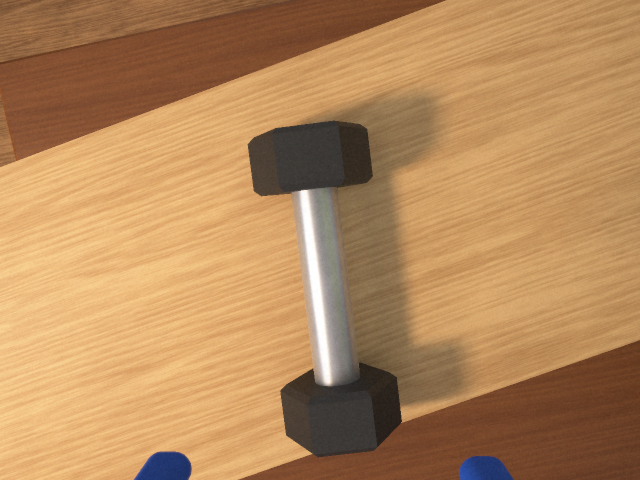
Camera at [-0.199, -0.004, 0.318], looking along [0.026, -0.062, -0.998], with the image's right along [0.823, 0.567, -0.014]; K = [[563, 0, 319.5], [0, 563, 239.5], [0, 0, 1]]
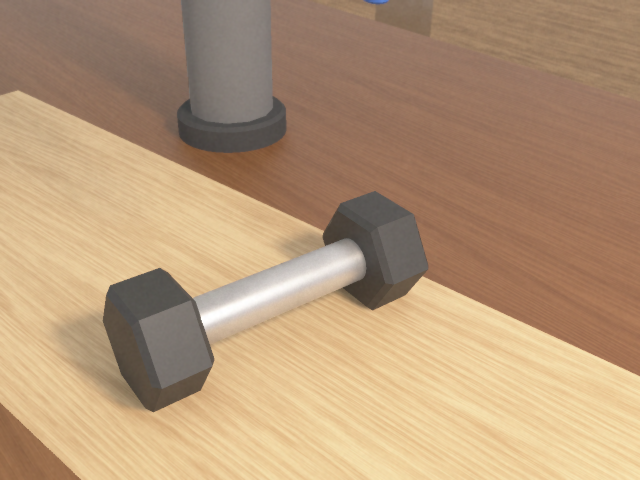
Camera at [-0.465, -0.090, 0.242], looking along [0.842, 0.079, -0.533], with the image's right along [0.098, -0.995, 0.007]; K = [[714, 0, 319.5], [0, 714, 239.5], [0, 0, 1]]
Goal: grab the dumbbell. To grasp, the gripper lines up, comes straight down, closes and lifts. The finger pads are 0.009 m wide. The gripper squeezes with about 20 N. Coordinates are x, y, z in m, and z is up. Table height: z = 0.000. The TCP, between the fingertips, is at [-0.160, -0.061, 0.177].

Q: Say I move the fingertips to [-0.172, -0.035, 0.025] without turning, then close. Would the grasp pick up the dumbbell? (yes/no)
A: yes

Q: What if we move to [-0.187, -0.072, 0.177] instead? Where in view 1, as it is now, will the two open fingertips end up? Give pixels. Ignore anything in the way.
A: [85, 443] and [351, 447]

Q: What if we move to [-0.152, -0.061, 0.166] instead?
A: [225, 466] and [474, 470]

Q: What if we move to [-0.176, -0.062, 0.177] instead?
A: [139, 437] and [405, 441]

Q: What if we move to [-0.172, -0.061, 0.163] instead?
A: [171, 422] and [414, 426]

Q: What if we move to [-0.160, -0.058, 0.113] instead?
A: [237, 382] and [422, 384]

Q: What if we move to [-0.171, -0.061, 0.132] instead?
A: [197, 389] and [401, 391]

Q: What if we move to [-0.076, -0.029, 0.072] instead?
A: [445, 406] and [600, 408]
